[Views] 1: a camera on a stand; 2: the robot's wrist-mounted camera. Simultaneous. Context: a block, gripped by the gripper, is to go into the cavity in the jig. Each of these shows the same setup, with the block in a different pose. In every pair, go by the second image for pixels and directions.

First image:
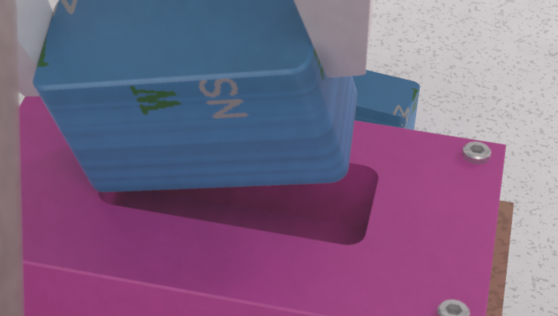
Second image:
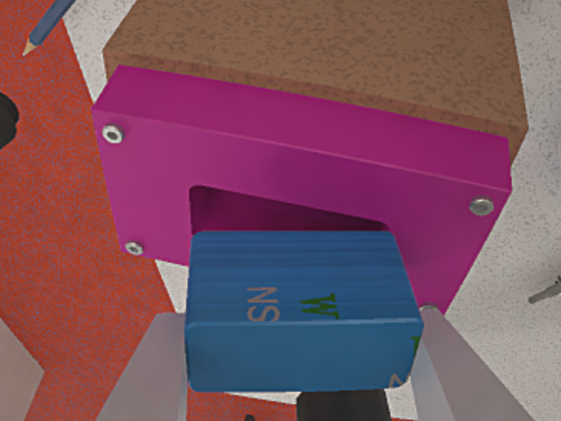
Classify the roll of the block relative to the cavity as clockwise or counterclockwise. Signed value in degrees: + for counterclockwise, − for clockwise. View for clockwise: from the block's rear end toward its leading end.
2
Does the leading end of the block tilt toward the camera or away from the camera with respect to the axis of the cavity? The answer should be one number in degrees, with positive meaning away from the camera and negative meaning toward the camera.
17
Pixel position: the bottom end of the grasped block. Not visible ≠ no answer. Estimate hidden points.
(292, 266)
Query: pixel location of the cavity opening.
(285, 232)
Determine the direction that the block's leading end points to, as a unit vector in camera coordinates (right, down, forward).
[-0.02, -0.57, 0.82]

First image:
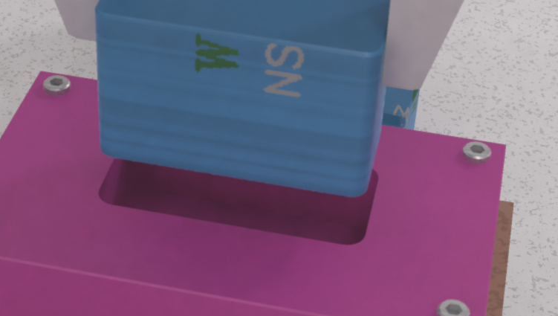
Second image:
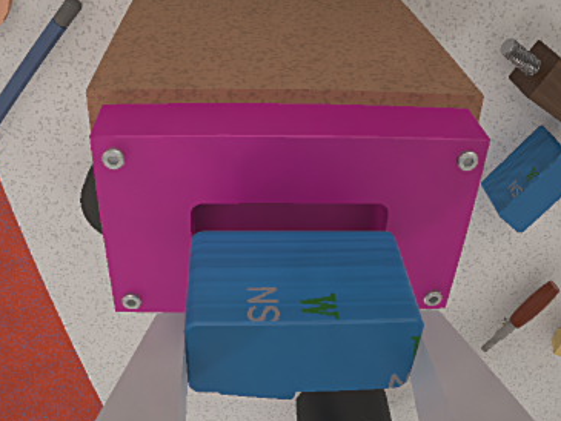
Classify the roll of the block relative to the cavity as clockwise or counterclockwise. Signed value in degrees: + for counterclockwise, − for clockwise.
0
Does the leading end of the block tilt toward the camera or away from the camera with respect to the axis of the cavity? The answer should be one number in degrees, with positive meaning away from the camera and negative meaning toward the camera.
0
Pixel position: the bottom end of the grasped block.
(292, 266)
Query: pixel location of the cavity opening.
(289, 241)
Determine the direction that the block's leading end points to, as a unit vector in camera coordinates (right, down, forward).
[-0.02, -0.57, 0.82]

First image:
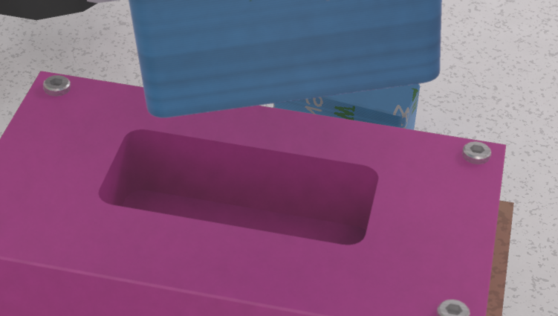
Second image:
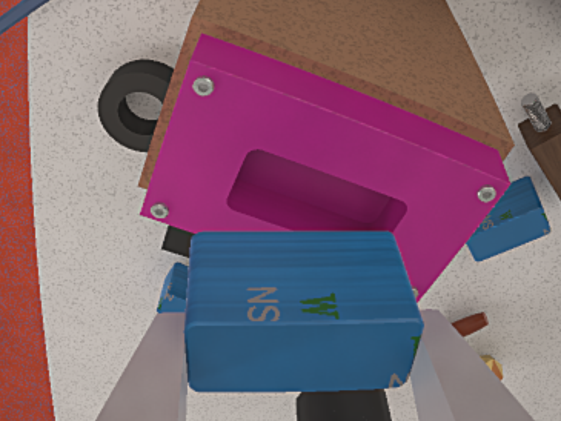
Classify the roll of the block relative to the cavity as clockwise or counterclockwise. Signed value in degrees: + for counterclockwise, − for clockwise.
19
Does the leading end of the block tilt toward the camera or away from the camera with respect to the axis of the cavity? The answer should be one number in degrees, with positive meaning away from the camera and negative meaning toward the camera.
5
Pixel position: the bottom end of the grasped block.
(292, 266)
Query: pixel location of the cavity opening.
(317, 205)
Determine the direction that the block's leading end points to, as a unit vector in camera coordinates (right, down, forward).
[-0.02, -0.57, 0.82]

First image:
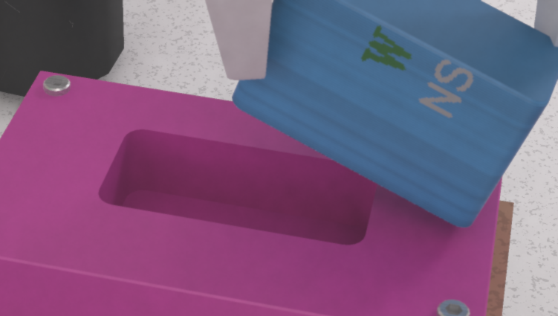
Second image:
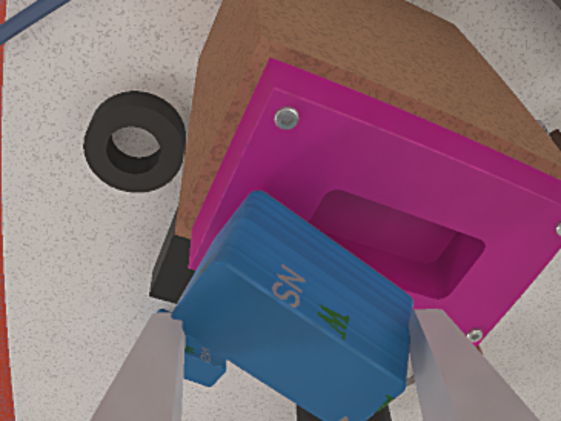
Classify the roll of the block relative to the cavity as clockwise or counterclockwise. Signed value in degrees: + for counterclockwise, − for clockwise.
-9
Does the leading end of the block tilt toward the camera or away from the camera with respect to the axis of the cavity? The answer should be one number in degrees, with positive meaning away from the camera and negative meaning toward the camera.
10
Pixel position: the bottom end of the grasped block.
(313, 272)
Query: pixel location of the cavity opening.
(393, 249)
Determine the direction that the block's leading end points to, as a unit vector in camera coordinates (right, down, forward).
[0.27, -0.49, 0.83]
